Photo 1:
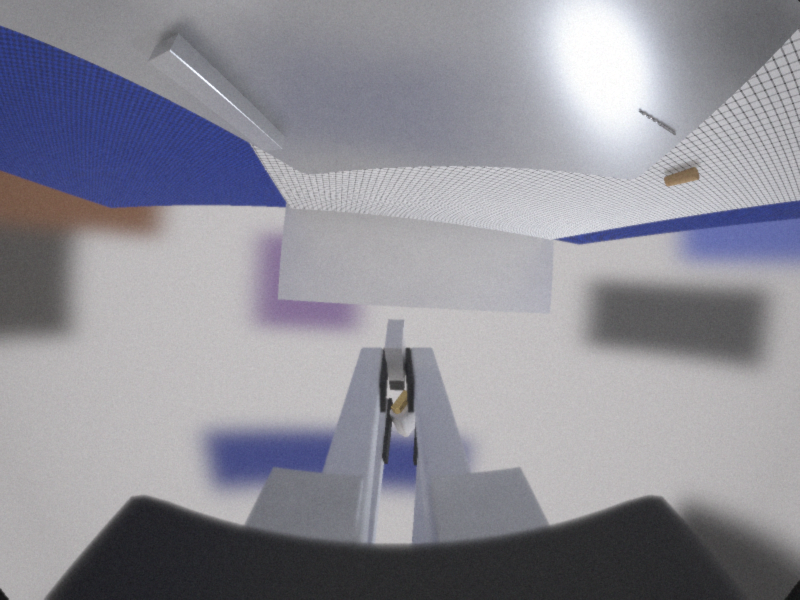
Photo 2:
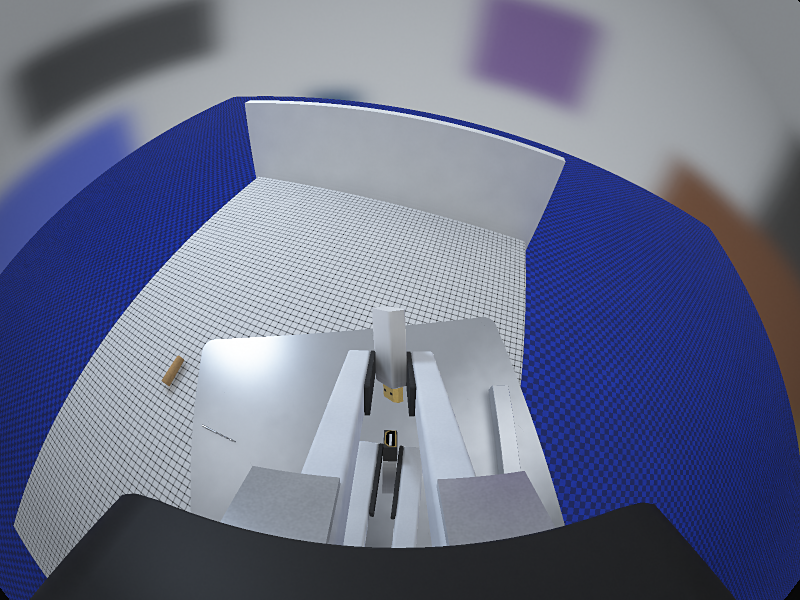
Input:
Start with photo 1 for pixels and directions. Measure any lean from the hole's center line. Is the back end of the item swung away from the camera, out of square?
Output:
Yes
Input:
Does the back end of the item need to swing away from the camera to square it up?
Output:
No
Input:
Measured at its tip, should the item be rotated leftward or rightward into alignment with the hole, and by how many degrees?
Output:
Rightward, 5°
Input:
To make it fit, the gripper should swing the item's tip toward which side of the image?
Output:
Right
